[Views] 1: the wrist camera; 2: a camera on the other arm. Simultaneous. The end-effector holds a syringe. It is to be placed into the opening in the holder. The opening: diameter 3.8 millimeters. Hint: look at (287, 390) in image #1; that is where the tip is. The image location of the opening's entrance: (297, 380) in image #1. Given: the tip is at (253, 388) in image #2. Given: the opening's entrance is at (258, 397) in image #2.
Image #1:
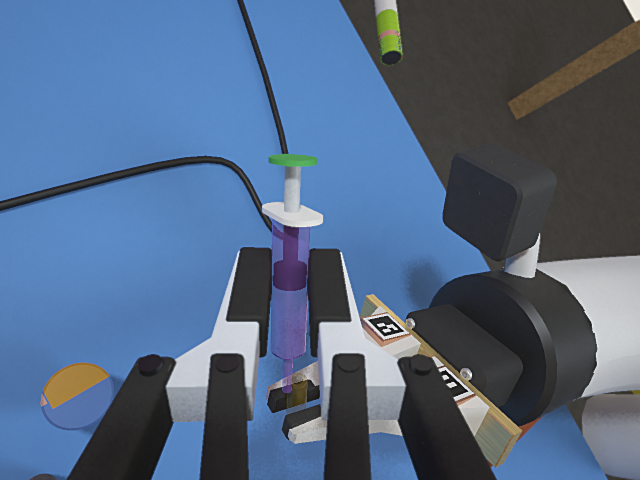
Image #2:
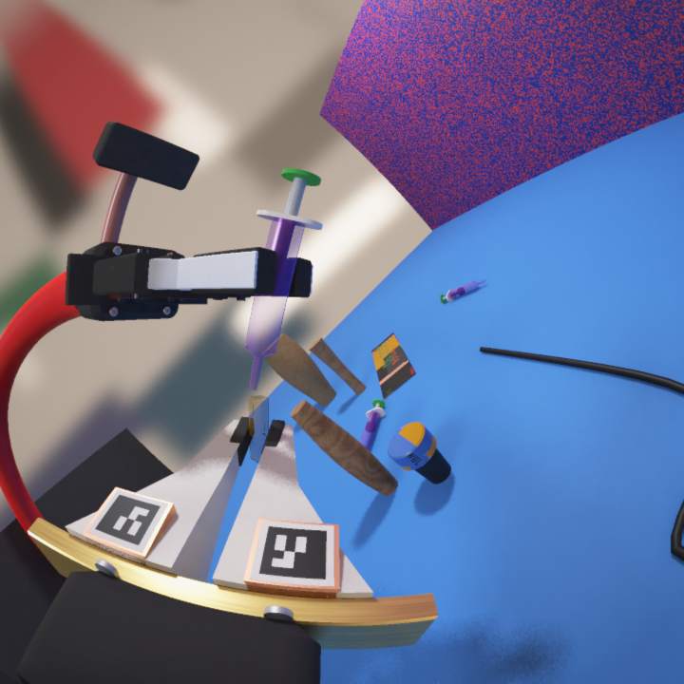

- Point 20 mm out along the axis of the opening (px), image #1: (298, 336)
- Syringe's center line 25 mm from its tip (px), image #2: (265, 321)
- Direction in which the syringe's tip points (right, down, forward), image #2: [-0.25, 0.95, 0.21]
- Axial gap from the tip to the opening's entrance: 1.5 mm
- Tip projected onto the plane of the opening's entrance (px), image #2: (253, 392)
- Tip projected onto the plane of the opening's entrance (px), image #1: (286, 393)
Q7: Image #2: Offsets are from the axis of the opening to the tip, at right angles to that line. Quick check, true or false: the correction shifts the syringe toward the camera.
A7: True
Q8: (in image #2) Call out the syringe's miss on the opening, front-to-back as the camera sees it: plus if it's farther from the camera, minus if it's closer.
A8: +6.3 mm
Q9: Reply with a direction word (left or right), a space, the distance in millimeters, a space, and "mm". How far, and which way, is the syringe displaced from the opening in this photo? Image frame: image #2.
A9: left 1.9 mm
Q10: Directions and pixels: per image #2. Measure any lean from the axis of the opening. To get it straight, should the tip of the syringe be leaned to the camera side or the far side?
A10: Lean it 9° to the camera side.
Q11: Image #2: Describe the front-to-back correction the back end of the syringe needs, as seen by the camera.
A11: Leaning away from the camera
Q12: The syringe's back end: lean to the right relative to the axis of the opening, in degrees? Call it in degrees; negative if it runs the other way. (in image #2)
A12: 9
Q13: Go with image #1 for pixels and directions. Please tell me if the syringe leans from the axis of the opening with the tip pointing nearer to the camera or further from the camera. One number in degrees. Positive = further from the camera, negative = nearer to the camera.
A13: -12
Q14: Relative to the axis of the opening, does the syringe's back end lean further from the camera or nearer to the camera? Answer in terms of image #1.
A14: Further
